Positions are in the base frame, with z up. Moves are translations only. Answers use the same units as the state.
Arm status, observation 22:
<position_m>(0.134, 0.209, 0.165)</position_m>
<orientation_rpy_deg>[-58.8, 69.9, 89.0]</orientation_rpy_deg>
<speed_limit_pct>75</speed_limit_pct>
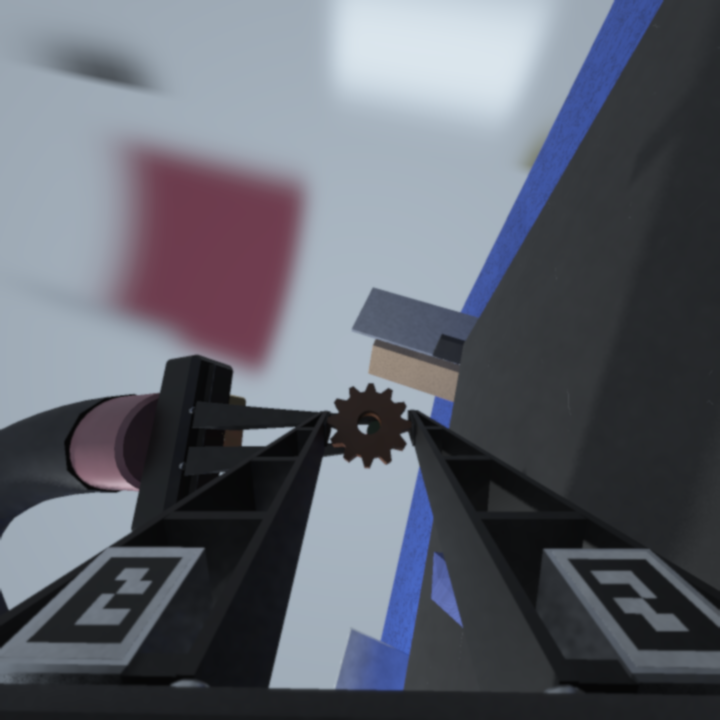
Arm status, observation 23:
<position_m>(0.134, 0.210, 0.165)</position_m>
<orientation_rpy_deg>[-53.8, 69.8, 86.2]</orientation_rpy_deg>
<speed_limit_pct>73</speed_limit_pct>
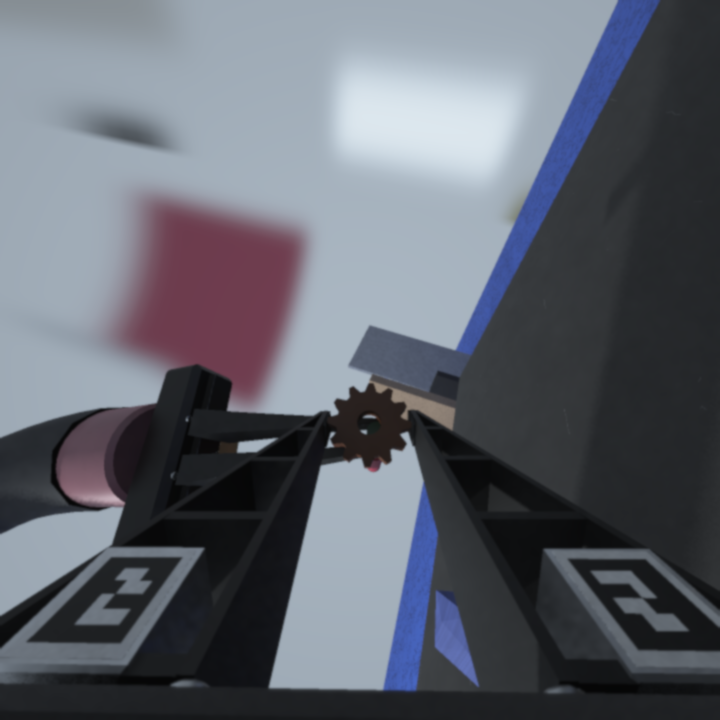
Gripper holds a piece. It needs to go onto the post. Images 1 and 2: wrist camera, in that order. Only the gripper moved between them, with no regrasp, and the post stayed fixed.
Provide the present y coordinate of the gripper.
0.210

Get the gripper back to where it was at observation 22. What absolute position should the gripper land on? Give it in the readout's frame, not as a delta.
(0.134, 0.209, 0.165)
